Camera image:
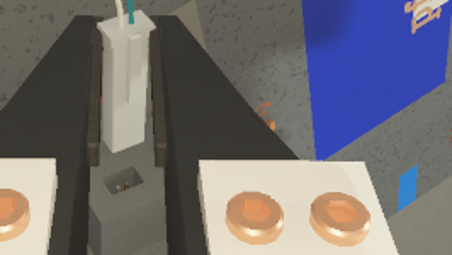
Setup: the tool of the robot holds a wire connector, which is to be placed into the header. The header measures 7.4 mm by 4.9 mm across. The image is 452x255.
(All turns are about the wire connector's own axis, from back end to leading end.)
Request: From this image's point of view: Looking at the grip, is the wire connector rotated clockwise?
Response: no
